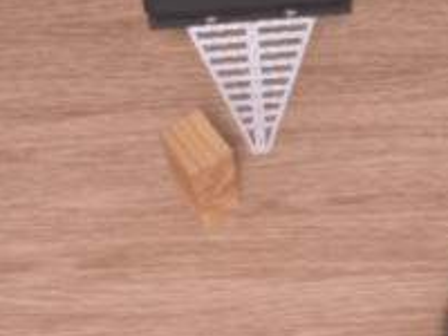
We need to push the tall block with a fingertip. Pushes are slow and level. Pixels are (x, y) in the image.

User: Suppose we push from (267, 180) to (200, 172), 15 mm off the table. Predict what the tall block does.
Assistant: It slides, and turns counterclockwise by about 35° (seen from above).
